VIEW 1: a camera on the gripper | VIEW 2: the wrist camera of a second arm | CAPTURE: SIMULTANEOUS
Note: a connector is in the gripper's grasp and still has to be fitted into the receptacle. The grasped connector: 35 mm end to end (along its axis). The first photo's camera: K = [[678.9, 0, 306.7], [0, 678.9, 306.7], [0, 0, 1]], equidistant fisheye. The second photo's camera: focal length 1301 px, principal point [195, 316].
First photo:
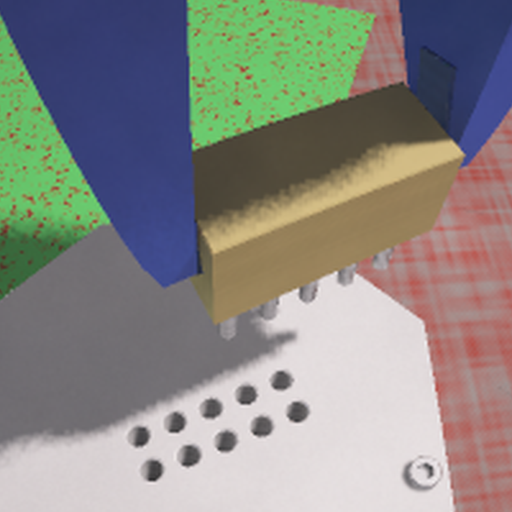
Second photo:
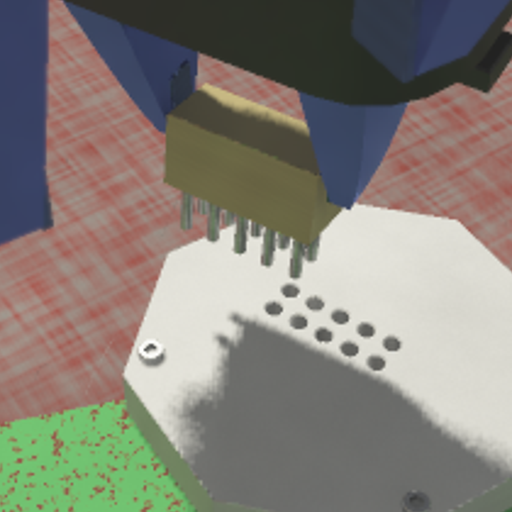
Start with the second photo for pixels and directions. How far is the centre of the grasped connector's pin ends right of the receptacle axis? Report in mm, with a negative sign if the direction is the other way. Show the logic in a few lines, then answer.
Bottom at [247, 242], receptacle at [332, 325]
Gap along the axis ≈ 26.3 mm
Pushed straight in, it lands at [246, 311]
Its miss has a component of 86.9 px left
Scale that way ≈ 3.77 px/mm
Offset = 86.9 / 3.77 = 23.1 mm
Answer: -23.1

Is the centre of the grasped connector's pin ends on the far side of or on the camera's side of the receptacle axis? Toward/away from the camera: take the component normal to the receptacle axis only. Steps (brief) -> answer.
The second photo: bottom at [247, 242], receptacle at [332, 325]
The first photo: bottom at [296, 278], receptacle at [217, 423]
Let g be the gap along the axis, d the offset away from the second photo's camera, and s the offset to the right in the second photo
s ≈ -23.1 mm
In the second photo it looks 18.9 mm out along the axis: 0.66 g + 0.75 d + 0.04 s = 18.9
In the first photo it looks 23.6 mm out along the axis: 0.42 g - 0.65 d - 0.64 s = 23.6
Solving: g = 26.2 mm, d = 3.4 mm
Answer: far side

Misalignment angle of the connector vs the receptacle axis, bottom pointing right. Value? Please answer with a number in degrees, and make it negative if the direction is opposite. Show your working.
Bottom at [247, 242]
30 mm back along its center line: [258, 144]
If it were straight, that would be at [249, 152]
The difference has a component of 7.7 px right
At about 4.24 px/mm, that's 7.7 / 4.24 = 1.8 mm
Its top leans asin(1.8 / 30) = 3° that way, so its bottom points left
Answer: -3

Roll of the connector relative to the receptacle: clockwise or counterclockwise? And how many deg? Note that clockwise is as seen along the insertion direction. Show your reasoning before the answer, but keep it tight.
Across its bottom, its midline runs from [189, 216] to [308, 268]
Matched to the receptacle, that would run from [192, 214] to [305, 271]
So it's rolled about 4° counterclockwise
Answer: 4° counterclockwise

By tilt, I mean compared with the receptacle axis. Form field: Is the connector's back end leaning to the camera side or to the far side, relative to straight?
The back end leans 7° to the far side.

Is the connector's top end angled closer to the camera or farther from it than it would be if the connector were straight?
It's angled farther from the camera.
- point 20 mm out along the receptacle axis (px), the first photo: [208, 377]
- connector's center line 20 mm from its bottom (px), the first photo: [307, 215]
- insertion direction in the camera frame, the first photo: [-0.04, 0.56, 0.83]
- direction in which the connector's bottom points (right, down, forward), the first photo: [-0.10, 0.46, 0.88]
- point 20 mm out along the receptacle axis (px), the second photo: [337, 273]
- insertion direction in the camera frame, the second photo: [0.02, 0.66, 0.75]
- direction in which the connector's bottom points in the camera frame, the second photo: [-0.05, 0.74, 0.67]
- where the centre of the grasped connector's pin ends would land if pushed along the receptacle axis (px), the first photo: [292, 351]

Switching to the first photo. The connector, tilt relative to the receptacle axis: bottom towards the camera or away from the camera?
away

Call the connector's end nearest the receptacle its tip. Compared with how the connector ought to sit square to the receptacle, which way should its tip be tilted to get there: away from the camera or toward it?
Toward it
